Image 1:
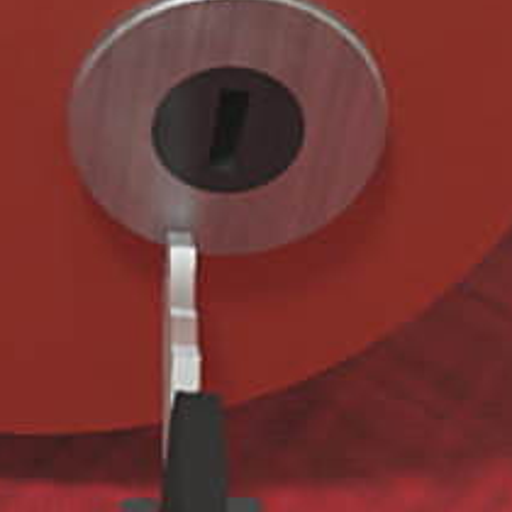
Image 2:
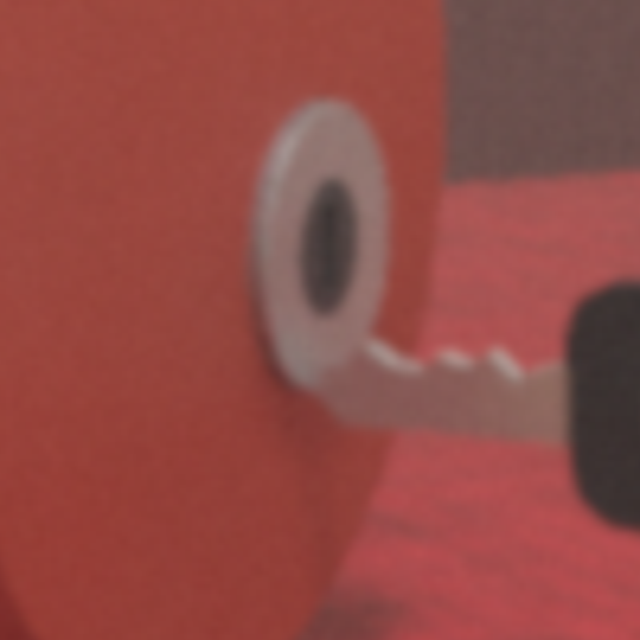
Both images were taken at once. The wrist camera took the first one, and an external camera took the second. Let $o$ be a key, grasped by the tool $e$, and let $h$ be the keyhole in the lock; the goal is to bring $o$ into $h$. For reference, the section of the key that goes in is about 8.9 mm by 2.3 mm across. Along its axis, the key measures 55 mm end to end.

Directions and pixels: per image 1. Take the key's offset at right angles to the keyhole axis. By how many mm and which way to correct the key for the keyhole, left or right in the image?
6 mm right
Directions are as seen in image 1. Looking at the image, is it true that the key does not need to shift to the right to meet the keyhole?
No
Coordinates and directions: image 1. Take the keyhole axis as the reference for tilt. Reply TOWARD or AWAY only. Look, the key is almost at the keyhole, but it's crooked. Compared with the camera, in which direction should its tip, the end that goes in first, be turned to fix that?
TOWARD
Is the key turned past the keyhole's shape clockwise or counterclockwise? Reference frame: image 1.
counterclockwise
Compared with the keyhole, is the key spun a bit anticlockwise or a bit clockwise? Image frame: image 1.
anticlockwise
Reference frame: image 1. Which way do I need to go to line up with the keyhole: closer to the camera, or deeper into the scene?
Closer to the camera.
